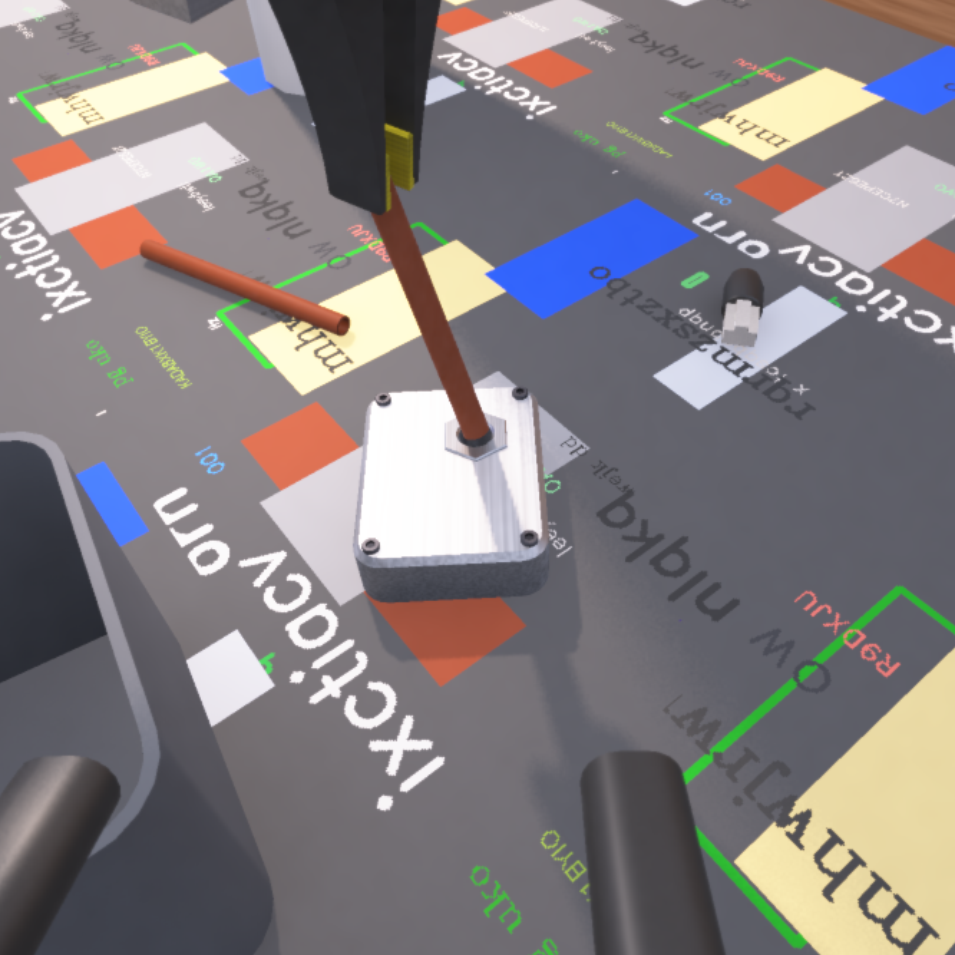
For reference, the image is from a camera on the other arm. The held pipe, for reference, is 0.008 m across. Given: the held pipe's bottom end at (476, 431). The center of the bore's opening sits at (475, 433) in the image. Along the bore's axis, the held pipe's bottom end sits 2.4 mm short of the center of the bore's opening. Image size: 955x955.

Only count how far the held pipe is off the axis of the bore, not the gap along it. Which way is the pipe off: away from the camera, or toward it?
toward
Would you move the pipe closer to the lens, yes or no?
No
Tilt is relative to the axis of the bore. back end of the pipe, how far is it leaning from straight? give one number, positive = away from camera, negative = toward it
+12°
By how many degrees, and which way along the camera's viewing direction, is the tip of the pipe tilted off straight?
12° toward the camera
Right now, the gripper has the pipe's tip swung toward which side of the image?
Right
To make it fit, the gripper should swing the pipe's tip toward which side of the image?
Left
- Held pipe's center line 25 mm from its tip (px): (448, 361)
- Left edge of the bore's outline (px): (458, 434)
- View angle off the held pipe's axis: 57°
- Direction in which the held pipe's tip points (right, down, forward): [0.29, 0.76, 0.58]
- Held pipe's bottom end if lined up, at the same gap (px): (474, 427)
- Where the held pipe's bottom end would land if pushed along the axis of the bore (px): (476, 436)
